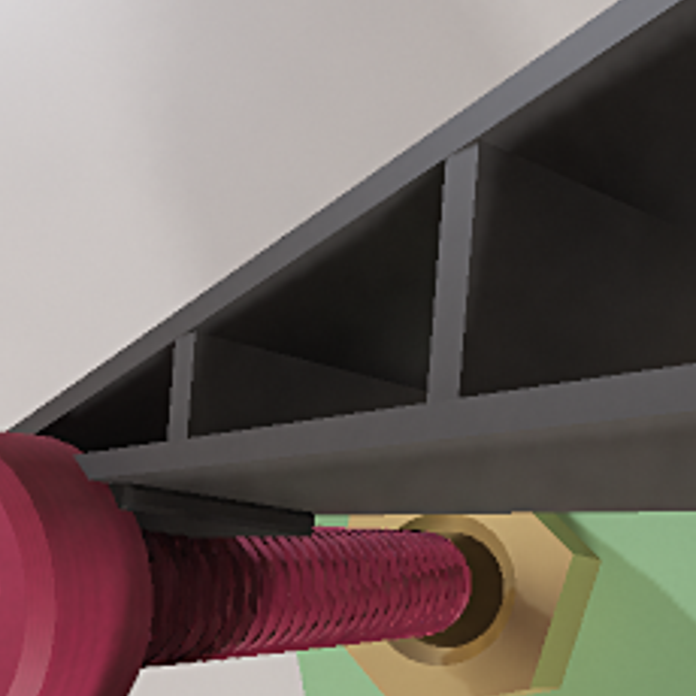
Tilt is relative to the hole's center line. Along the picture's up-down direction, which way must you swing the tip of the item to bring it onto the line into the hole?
Downward
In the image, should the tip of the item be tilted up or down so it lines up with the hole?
down
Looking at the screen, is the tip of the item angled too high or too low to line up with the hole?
Too high
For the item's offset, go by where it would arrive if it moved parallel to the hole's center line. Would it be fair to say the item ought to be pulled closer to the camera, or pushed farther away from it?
pulled
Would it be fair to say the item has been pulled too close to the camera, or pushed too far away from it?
pushed
